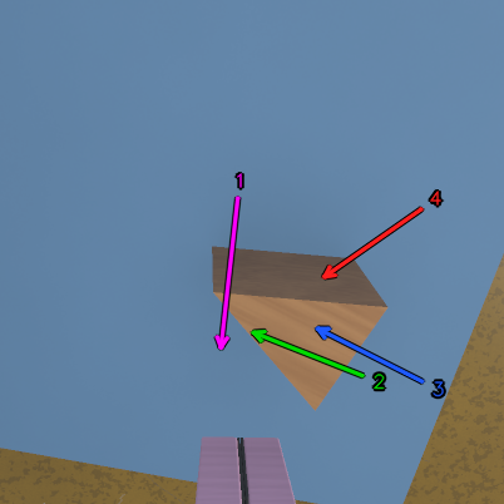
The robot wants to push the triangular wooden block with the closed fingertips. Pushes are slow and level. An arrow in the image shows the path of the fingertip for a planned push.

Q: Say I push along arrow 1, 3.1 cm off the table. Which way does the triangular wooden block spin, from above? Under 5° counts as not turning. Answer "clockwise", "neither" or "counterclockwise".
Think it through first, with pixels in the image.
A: The push goes from (237, 198) to (221, 347).
In the image, it goes mostly down.
The center of mass is at (295, 309). Projected to the push's height, it's at (301, 325).
The push's line passes left of the center of mass.
Pushing down, left of the center of mass, turns it counterclockwise.
Answer: counterclockwise
